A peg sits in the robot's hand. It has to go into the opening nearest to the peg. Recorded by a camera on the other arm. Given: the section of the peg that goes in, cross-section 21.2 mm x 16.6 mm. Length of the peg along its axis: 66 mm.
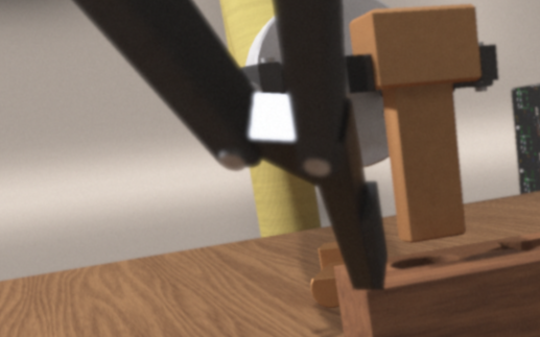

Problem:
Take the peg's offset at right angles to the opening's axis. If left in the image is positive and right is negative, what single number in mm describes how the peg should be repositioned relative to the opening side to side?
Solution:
+3.5 mm
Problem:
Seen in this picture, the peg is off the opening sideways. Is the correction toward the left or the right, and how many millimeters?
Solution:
Toward the left, 3.5 mm
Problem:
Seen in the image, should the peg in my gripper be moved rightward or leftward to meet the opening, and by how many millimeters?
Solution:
Leftward, 3.5 mm
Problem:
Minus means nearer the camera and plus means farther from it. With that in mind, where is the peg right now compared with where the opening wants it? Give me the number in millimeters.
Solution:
-3.3 mm
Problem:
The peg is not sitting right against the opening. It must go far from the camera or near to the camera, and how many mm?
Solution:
Far from the camera, by 3.3 mm.
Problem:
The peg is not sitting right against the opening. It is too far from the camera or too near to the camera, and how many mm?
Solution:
Too near to the camera, by 3.3 mm.
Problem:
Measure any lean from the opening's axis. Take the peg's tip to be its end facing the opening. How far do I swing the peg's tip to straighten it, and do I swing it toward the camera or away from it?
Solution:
2.9°, toward the camera
